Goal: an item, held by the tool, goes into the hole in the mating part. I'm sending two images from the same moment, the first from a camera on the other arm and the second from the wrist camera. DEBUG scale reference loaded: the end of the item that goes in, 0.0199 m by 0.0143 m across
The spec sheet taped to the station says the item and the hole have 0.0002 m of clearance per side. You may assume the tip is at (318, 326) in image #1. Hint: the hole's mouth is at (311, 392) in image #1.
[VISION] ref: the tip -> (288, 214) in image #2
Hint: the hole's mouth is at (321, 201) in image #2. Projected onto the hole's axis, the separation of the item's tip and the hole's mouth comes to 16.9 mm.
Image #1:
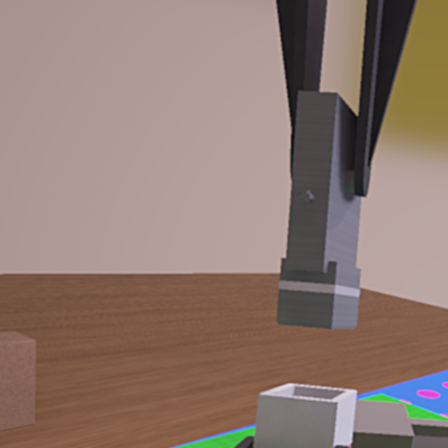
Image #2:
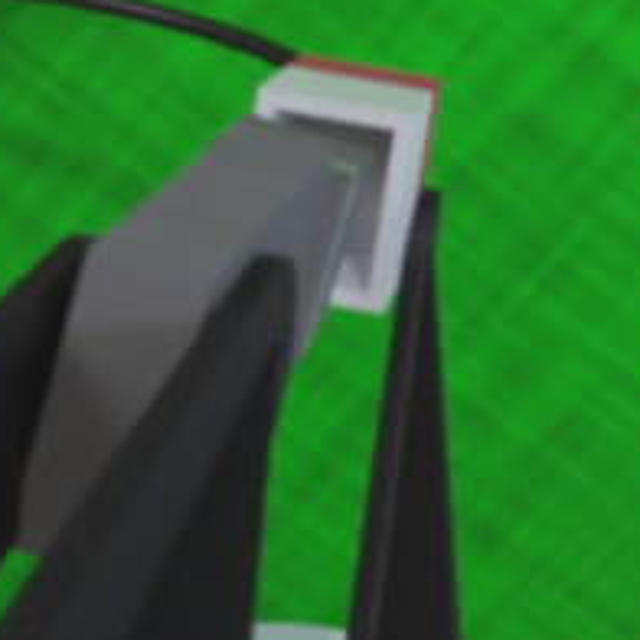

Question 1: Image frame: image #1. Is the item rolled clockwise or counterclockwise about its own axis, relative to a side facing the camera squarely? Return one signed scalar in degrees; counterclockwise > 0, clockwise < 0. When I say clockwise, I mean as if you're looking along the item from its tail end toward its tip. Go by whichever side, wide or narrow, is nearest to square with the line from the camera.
-21

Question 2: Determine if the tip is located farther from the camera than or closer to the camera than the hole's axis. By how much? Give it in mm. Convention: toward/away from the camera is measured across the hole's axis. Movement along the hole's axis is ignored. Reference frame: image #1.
Farther, 2.9 mm

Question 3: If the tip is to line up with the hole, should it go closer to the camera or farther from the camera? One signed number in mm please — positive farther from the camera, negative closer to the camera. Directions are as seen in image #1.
-2.9

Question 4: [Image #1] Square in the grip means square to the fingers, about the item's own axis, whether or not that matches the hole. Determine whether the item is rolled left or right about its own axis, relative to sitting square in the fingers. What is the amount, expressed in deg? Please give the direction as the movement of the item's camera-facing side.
Left, 11°

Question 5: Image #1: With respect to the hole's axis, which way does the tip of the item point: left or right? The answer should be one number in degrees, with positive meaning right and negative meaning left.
+1

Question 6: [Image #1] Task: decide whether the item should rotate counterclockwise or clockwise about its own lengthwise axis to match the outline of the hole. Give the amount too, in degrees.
Counterclockwise, 7°
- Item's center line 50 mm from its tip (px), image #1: (333, 135)
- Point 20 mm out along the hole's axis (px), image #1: (319, 314)
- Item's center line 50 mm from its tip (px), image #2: (135, 386)
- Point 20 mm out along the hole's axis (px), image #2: (283, 248)
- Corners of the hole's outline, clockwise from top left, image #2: (274, 108), (395, 129), (368, 293), (248, 271)
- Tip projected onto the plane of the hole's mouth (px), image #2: (320, 177)
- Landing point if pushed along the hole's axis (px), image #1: (312, 390)

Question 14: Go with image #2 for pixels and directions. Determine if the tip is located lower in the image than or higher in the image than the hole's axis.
Higher

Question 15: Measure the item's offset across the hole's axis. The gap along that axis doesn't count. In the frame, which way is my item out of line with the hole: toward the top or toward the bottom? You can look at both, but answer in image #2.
top
